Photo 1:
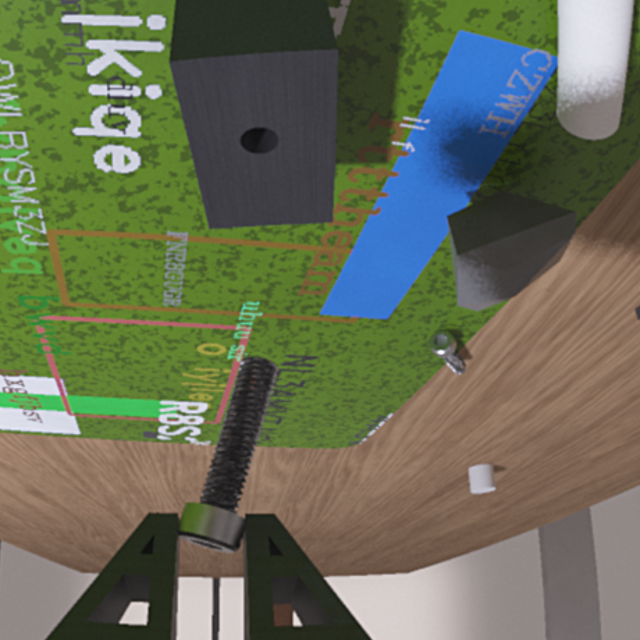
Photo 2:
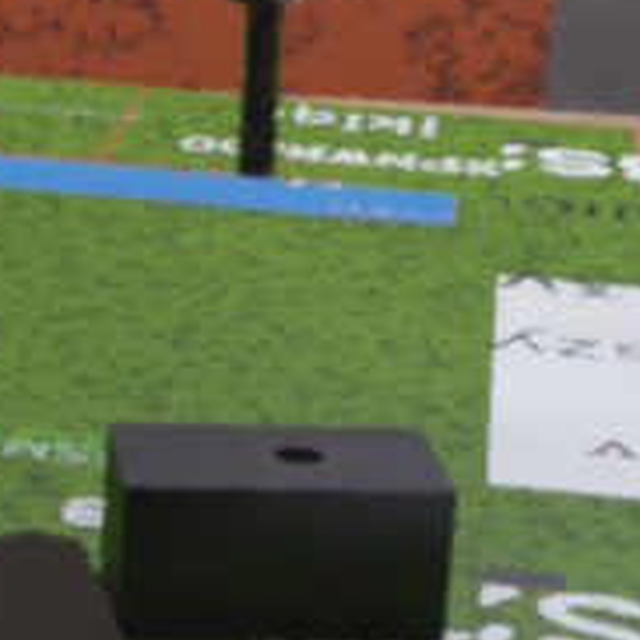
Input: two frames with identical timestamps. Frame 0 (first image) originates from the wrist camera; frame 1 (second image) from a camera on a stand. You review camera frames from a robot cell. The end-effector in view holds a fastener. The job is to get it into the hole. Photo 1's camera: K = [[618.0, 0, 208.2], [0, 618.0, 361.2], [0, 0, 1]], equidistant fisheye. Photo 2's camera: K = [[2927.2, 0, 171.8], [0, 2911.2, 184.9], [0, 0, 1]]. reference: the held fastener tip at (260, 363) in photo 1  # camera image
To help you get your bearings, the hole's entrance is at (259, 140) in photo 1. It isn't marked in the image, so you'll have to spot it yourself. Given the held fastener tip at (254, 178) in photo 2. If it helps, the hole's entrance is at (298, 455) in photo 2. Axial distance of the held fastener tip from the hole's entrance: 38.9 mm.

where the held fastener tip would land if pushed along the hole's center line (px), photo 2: (236, 450)
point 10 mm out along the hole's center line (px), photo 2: (304, 386)
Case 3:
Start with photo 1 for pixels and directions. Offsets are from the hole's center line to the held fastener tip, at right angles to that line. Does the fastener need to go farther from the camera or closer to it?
Closer to the camera, by 9 mm.
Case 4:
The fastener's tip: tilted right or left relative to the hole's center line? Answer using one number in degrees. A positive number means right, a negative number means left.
16
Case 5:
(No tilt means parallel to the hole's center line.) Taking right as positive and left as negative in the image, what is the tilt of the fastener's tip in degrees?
16°
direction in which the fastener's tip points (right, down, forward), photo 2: [-0.06, 1.00, -0.02]
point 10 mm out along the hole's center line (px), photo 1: (261, 183)
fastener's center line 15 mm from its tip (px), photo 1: (233, 453)
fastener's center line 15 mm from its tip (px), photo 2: (260, 68)
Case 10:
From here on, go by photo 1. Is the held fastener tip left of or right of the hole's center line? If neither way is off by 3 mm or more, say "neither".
neither
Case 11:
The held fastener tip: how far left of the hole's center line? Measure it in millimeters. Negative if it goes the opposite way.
1
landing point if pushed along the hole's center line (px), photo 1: (255, 173)
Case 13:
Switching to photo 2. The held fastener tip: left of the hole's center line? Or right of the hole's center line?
left
